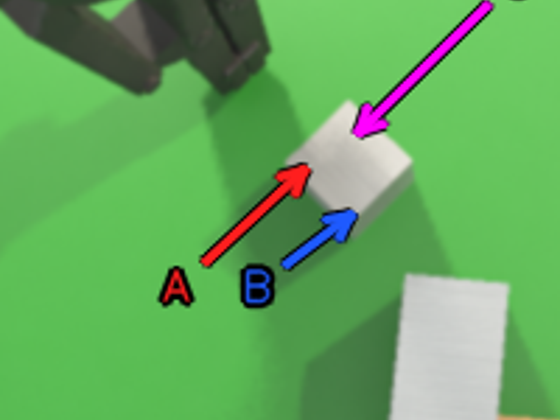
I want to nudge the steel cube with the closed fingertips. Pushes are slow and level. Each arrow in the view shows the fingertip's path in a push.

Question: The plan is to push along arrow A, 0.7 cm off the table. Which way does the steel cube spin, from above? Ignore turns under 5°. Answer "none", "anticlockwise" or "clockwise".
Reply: clockwise
